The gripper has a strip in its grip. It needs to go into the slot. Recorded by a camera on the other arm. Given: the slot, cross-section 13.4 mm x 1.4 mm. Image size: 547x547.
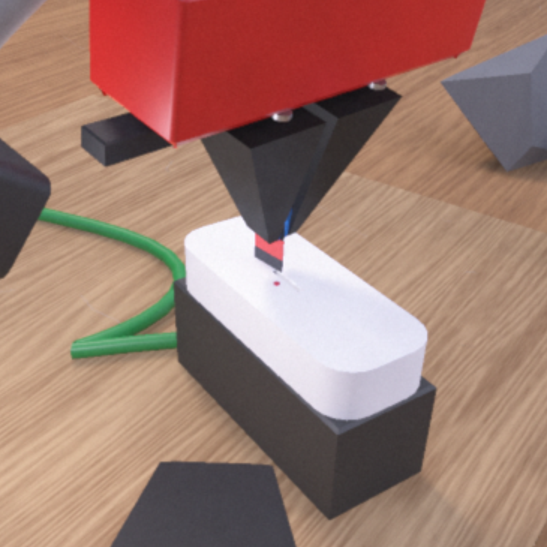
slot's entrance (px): (287, 280)
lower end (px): (268, 264)
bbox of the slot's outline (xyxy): [272, 269, 302, 291]
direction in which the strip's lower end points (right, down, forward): [-0.06, 0.83, 0.55]
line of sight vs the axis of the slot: 58.0°
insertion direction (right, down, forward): [-0.03, 0.79, 0.61]

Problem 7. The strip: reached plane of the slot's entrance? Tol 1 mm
yes
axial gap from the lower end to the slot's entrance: 0.0 cm
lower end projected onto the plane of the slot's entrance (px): (268, 265)
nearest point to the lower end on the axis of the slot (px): (287, 279)

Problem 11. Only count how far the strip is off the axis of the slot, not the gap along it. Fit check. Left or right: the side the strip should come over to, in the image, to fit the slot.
Right

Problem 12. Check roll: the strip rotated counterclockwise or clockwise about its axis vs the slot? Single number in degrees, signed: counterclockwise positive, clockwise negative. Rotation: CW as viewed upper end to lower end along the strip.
+6.1

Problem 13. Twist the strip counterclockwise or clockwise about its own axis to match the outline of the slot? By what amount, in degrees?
clockwise, 6.1°

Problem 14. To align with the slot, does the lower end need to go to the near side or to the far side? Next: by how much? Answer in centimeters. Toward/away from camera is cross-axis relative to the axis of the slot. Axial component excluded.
near side, 0.8 cm

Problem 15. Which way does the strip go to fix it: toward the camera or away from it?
Toward the camera, 8 mm.
